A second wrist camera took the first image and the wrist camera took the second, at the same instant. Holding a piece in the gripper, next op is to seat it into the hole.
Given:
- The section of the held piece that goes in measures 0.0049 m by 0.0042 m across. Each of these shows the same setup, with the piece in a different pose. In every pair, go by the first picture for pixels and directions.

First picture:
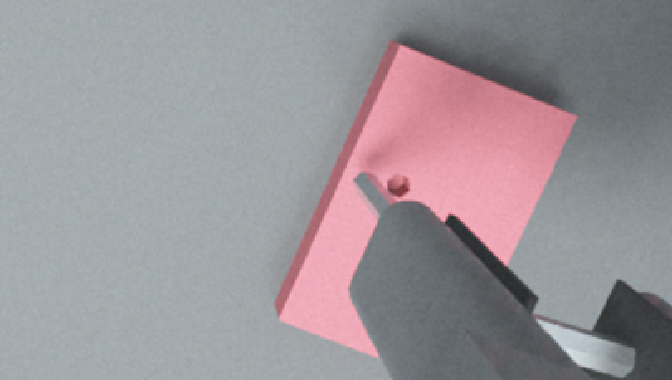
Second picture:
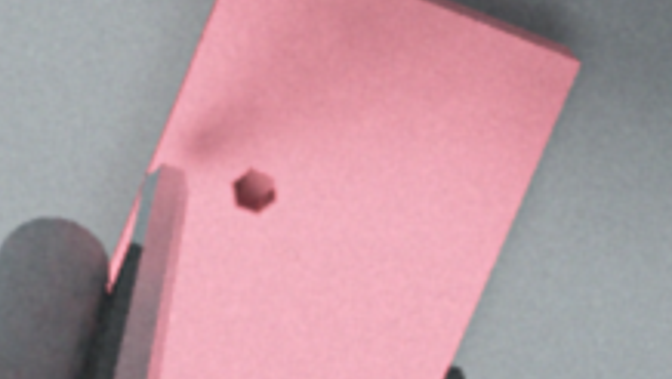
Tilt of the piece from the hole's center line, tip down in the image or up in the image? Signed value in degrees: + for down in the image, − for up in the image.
0
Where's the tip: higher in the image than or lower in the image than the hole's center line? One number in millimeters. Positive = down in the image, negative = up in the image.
-3
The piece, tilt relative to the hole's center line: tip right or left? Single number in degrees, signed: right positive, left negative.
0
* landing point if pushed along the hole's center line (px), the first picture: (354, 170)
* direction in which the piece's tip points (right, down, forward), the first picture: [0.00, -0.16, 0.99]

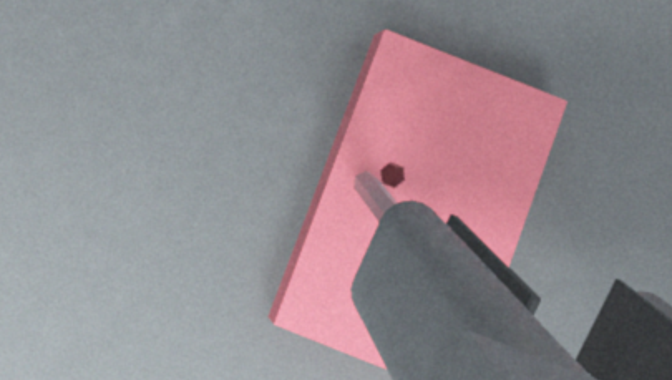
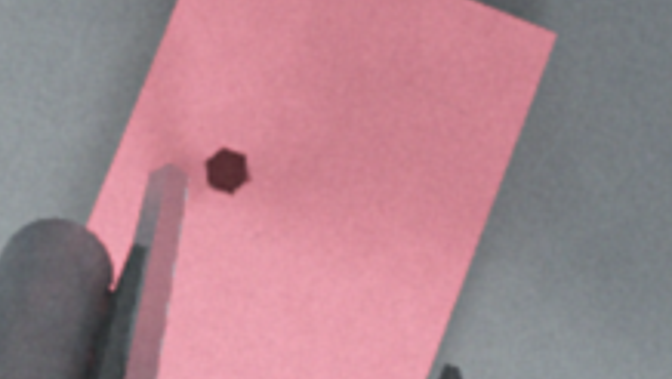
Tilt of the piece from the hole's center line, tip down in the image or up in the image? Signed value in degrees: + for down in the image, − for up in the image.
-14
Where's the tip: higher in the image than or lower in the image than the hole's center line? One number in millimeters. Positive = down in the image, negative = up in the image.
1
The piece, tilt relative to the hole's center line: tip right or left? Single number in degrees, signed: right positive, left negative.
1
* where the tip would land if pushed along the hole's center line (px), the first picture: (361, 182)
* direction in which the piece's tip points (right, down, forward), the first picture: [0.00, -0.16, 0.99]
